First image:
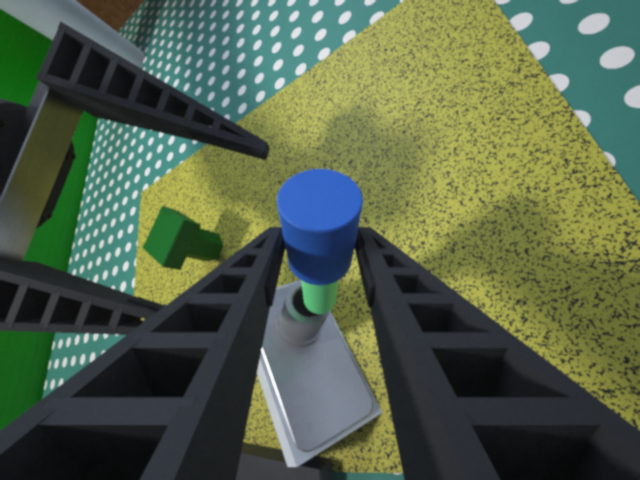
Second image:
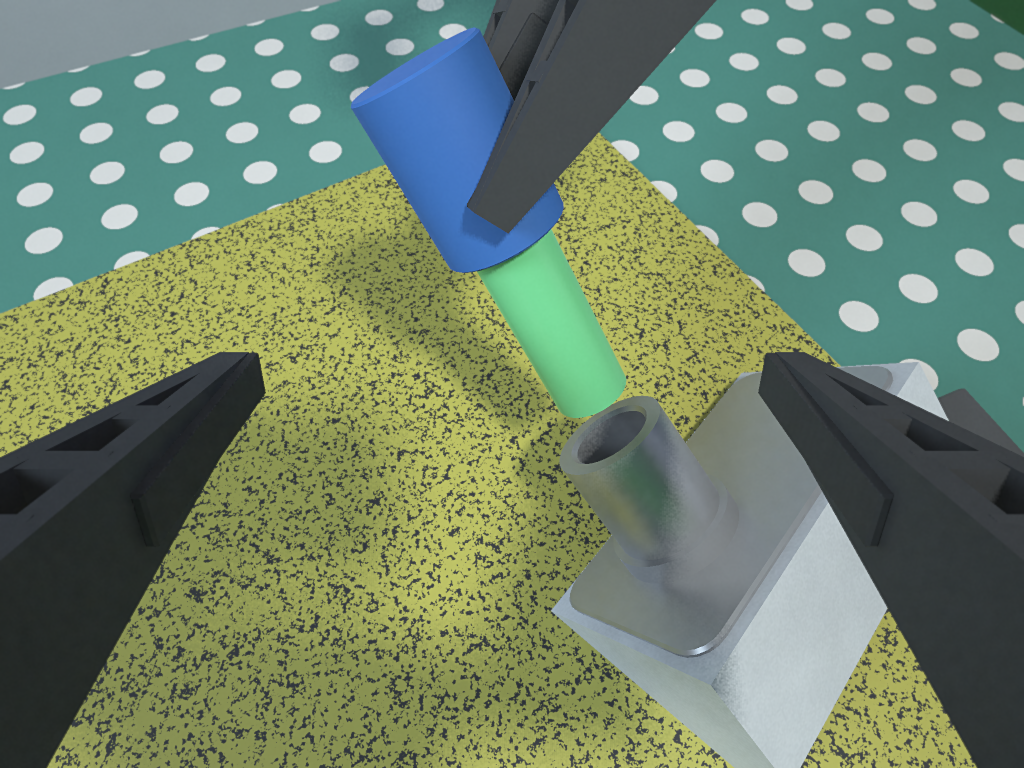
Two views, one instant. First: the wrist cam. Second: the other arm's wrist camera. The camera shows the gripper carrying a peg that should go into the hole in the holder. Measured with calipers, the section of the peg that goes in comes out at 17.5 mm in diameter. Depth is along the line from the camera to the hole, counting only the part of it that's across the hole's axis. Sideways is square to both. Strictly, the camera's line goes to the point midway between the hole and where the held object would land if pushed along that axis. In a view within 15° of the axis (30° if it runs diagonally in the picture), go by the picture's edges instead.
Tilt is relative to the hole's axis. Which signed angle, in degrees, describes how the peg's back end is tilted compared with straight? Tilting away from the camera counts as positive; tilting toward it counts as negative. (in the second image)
-13°

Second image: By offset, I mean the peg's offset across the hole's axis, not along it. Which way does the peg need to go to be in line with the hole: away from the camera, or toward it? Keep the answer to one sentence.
It needs to go toward the camera.

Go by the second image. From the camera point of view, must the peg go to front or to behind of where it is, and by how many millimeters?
To front, 4.3 mm

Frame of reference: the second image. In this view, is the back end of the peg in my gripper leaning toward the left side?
No

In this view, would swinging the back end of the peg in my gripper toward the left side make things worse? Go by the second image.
No

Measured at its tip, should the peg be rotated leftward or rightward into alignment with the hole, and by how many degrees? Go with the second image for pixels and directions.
Rightward, 5°

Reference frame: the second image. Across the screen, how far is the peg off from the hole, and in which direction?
2.5 mm to the right

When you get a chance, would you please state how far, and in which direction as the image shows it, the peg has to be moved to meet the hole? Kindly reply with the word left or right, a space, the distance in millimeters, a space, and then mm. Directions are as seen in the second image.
left 2.5 mm

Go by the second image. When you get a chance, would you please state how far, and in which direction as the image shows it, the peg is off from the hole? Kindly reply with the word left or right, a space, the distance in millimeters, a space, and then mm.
right 2.5 mm
